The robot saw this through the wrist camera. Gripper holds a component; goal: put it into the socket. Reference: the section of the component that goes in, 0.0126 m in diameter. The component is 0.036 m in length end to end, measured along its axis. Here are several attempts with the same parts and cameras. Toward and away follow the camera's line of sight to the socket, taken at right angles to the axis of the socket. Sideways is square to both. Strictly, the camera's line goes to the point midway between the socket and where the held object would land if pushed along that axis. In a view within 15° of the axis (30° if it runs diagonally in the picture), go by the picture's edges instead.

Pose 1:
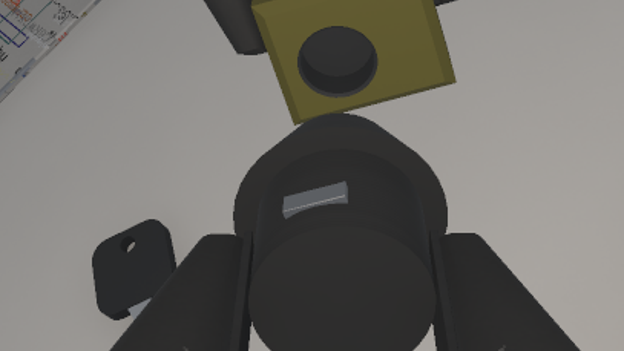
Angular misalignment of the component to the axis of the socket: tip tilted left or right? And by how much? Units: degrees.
0.0 degrees

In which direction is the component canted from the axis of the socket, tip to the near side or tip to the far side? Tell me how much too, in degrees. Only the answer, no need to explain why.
0.0 degrees

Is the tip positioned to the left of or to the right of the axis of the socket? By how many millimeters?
0.0 mm

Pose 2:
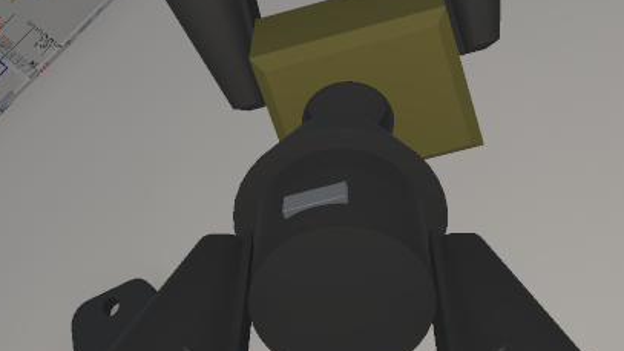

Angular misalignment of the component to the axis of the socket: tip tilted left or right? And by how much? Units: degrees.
0.0 degrees

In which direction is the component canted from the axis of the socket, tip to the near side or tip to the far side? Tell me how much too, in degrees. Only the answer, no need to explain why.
0.0 degrees

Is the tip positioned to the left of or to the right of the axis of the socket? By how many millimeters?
left, 1.5 mm

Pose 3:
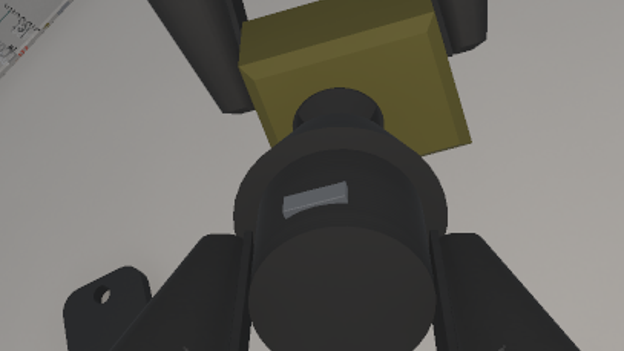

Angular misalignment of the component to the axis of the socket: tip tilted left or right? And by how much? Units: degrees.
right, 2.0 degrees

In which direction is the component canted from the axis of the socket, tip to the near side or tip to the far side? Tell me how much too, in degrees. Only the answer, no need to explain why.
far side, 3.8 degrees

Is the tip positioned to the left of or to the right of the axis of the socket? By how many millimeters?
left, 0.1 mm

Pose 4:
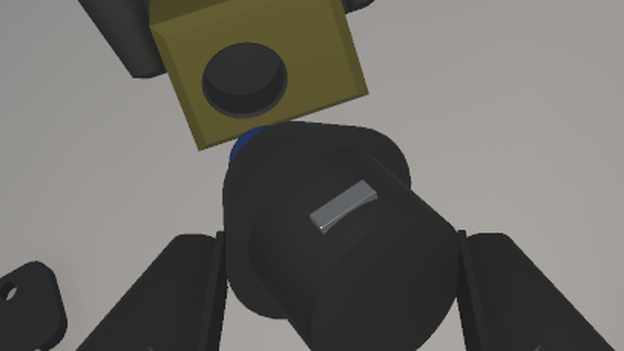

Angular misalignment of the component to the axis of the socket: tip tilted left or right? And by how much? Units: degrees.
left, 21.5 degrees

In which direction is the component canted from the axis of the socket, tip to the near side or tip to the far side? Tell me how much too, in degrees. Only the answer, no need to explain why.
near side, 2.7 degrees

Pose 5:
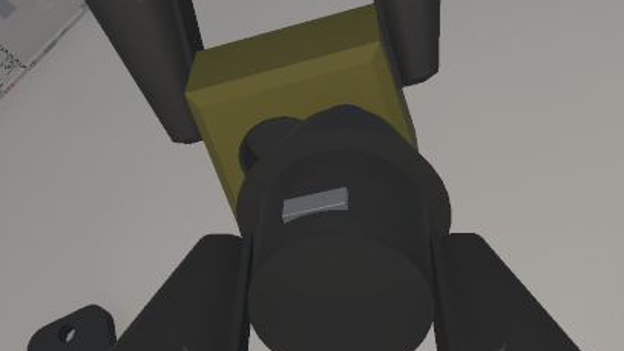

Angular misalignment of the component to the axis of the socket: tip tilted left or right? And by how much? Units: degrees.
right, 2.0 degrees

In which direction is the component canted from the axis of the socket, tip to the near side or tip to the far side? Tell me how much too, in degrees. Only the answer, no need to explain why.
near side, 4.2 degrees

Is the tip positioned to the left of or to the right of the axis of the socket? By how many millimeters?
right, 9.4 mm

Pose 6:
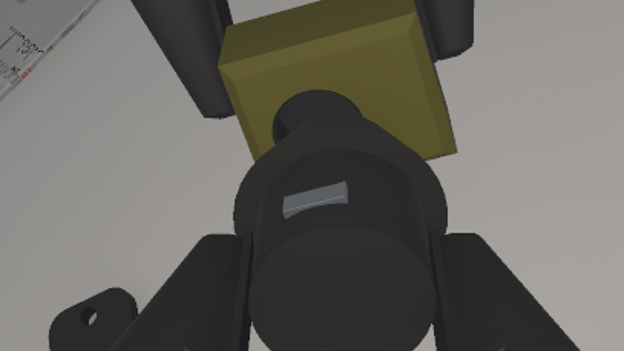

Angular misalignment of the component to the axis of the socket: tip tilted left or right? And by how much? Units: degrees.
0.0 degrees

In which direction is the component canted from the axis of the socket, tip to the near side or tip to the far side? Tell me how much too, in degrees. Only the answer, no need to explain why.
0.0 degrees

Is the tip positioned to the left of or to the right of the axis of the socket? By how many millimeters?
right, 3.1 mm

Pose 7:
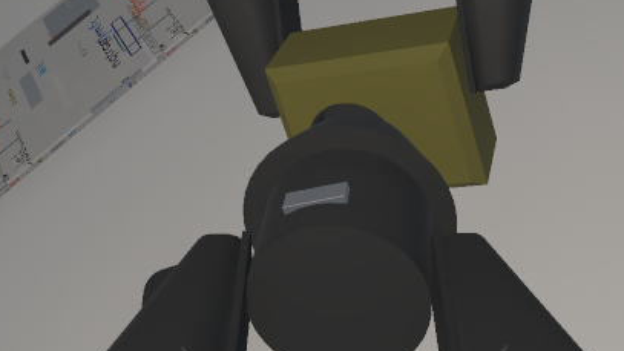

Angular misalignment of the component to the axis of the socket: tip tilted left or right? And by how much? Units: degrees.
left, 8.9 degrees

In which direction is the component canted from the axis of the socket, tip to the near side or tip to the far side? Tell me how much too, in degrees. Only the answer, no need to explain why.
far side, 3.4 degrees

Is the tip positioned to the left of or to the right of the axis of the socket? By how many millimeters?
right, 0.9 mm
